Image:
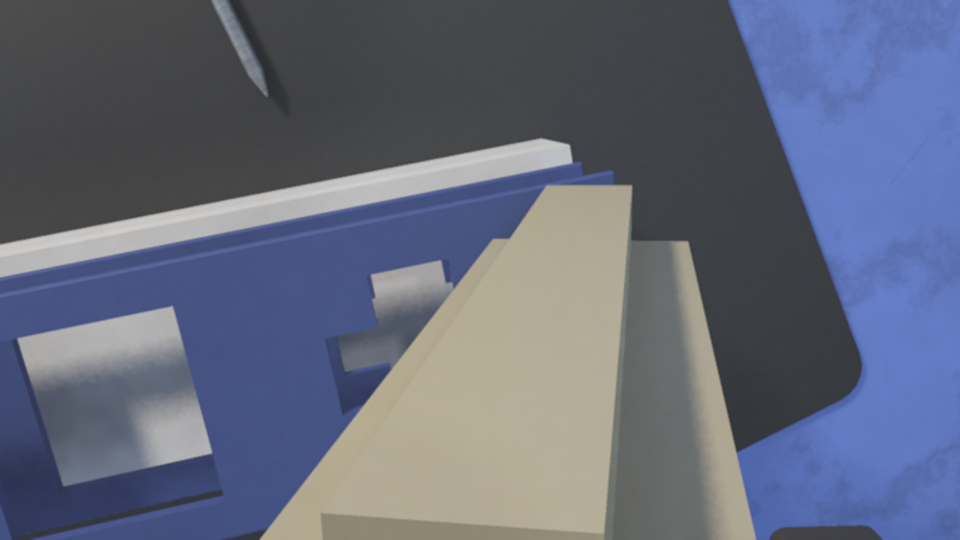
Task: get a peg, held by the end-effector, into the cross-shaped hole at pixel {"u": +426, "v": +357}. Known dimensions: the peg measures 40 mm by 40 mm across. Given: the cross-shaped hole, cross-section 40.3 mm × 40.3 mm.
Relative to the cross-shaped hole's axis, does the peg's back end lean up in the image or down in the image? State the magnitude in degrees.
3.3 degrees down
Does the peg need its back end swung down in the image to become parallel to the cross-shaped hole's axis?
No
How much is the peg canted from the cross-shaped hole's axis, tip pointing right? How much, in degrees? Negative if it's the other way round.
+17.9
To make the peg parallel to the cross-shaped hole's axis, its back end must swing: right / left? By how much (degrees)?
17.9 degrees right
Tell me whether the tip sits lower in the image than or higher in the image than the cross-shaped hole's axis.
Higher
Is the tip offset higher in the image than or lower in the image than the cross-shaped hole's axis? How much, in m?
0.017 m higher
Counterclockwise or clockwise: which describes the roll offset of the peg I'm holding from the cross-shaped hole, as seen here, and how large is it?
Clockwise, 9.1°.
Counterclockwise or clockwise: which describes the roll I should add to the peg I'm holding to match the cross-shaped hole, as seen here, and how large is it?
Counterclockwise, 9.1°.
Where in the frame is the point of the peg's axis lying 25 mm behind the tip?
[580, 315]
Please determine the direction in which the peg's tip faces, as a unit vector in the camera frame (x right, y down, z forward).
[0.18, -0.25, 0.95]
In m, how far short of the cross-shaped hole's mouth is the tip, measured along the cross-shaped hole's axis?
0.007 m
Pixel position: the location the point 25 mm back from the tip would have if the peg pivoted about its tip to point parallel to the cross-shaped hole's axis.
[623, 308]
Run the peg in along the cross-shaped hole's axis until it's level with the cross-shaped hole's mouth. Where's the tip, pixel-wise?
[580, 274]
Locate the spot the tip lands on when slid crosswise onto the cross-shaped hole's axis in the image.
[428, 366]
